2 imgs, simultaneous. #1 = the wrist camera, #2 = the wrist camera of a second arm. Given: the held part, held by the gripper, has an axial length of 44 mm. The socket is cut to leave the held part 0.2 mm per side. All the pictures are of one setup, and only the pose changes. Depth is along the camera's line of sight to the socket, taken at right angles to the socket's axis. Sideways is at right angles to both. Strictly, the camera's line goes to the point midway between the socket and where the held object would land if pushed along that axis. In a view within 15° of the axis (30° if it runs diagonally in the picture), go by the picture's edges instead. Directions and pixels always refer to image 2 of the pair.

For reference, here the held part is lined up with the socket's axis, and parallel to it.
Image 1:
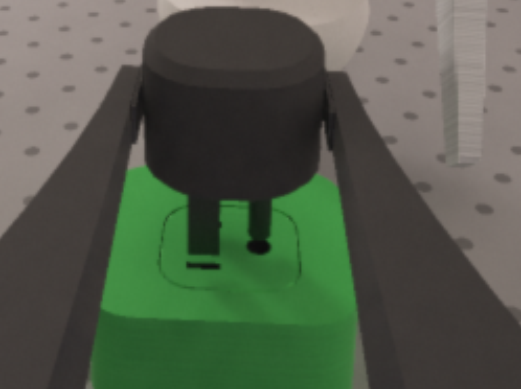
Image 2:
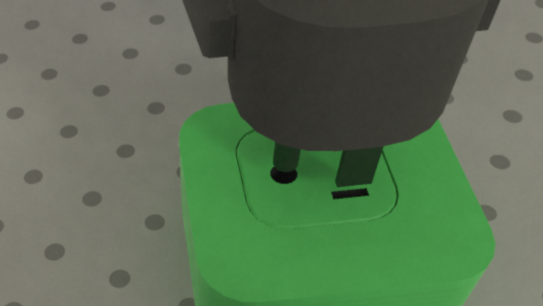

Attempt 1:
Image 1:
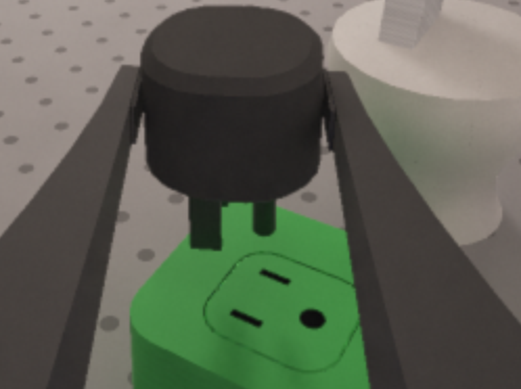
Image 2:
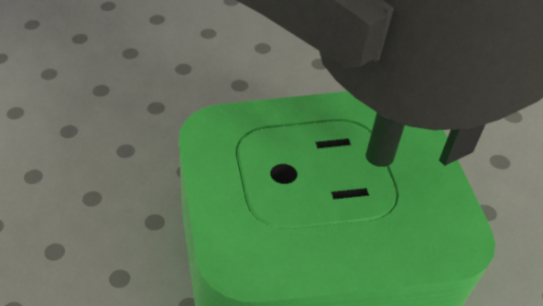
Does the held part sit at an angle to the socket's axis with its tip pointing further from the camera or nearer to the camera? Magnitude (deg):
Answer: nearer, 2°
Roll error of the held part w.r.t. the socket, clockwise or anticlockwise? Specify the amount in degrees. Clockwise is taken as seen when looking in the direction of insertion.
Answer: anticlockwise, 23°
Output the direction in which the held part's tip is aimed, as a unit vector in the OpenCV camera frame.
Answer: [0.05, 0.62, 0.78]

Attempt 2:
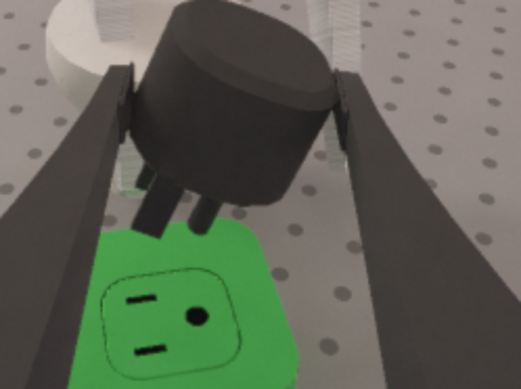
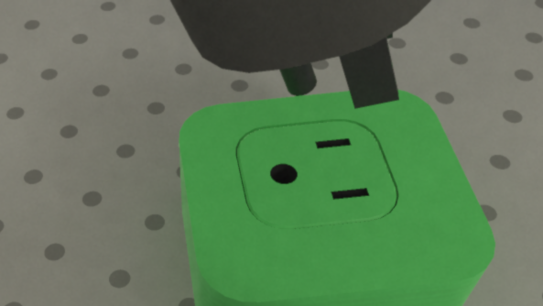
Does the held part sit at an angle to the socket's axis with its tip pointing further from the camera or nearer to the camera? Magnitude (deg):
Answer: further, 9°
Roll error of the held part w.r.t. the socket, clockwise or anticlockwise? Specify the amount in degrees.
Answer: clockwise, 13°
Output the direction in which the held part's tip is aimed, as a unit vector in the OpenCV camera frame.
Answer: [0.41, 0.50, 0.76]

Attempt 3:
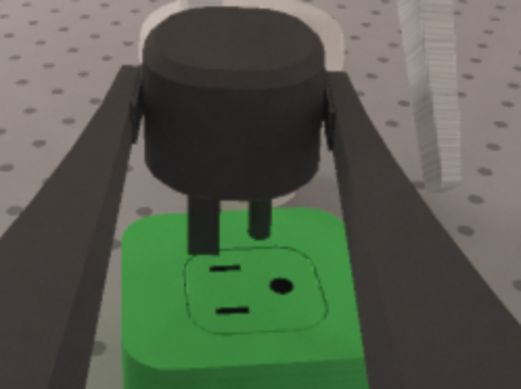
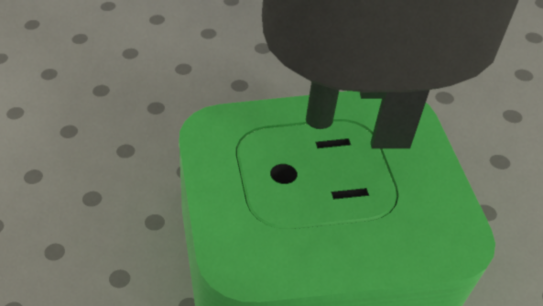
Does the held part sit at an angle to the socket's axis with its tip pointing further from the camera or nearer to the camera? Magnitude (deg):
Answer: nearer, 3°
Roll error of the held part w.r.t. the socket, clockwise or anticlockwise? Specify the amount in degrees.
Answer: clockwise, 8°
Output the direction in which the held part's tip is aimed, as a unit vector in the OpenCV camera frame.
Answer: [0.05, 0.62, 0.78]

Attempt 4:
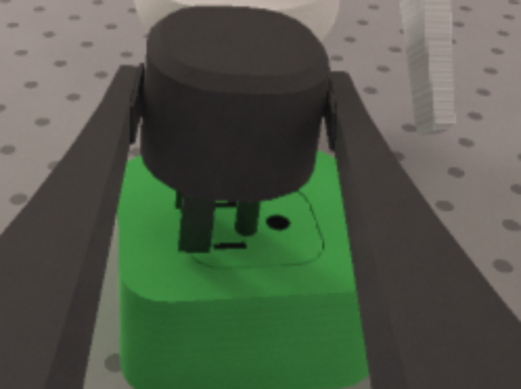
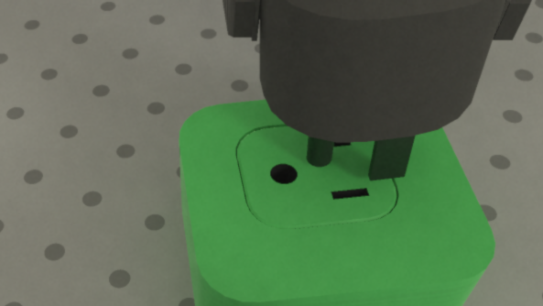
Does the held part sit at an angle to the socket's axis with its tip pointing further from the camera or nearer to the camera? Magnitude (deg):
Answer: 0°
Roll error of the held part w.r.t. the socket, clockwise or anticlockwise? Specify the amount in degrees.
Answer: clockwise, 2°
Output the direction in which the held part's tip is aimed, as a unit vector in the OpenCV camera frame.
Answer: [0.11, 0.60, 0.79]

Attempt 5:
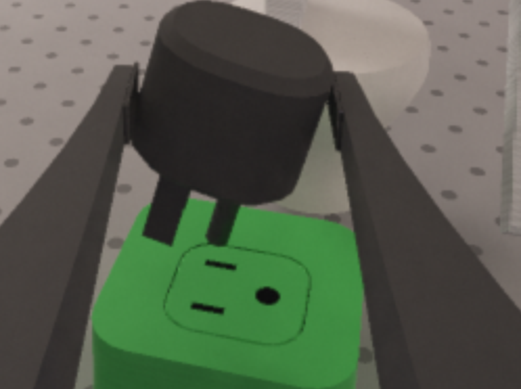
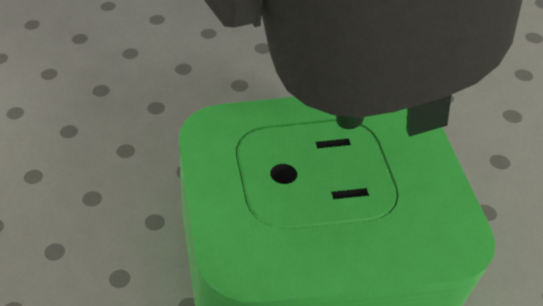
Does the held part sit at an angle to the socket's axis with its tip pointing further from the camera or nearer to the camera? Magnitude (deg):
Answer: further, 10°
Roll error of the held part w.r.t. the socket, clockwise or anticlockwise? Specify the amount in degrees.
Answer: anticlockwise, 2°
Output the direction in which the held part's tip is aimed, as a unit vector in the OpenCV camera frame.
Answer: [0.28, 0.47, 0.84]
